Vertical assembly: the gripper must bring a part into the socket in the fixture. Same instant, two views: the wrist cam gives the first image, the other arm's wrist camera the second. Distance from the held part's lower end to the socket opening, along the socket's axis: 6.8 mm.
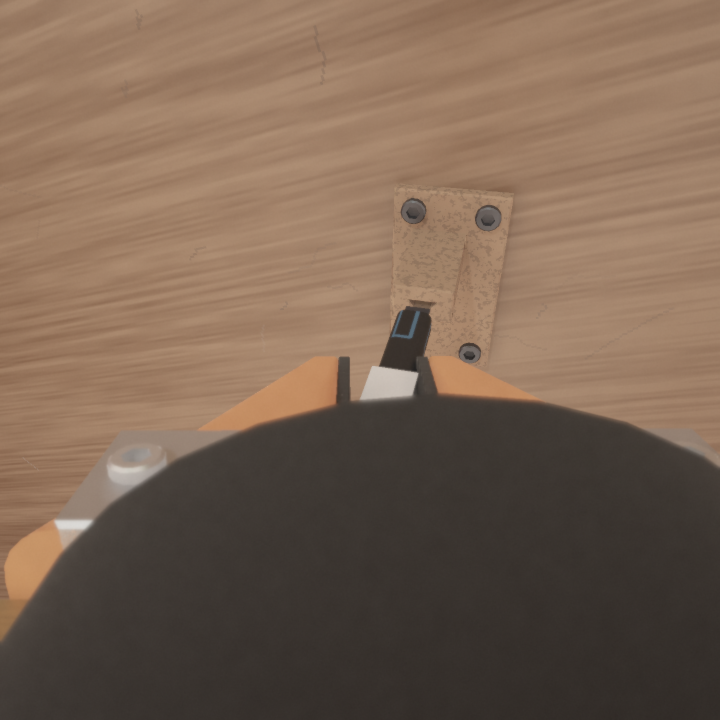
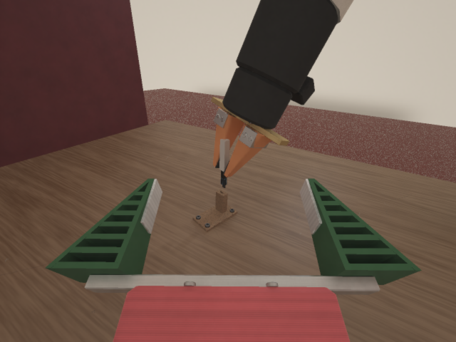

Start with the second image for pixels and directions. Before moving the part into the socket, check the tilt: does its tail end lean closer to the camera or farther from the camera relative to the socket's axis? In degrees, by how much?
1° farther
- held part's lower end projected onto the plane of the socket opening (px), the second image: [223, 191]
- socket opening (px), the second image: [221, 192]
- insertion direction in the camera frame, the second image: [-0.05, 0.87, 0.48]
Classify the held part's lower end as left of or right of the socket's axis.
right
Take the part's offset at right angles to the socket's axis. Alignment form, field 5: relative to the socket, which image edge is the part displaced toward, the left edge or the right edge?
Right edge
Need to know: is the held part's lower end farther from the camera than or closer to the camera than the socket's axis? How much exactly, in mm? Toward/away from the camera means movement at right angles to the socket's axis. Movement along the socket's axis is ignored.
2 mm farther
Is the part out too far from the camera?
Yes
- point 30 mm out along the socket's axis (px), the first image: [399, 386]
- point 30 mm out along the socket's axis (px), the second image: [222, 173]
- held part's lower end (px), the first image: [418, 309]
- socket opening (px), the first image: [422, 305]
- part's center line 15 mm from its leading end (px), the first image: [405, 349]
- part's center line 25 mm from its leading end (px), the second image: [224, 170]
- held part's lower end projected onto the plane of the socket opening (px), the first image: [422, 293]
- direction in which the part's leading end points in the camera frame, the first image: [0.25, -0.60, 0.76]
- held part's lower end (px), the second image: [223, 187]
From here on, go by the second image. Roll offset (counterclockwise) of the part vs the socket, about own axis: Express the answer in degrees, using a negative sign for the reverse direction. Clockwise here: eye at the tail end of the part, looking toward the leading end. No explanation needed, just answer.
0
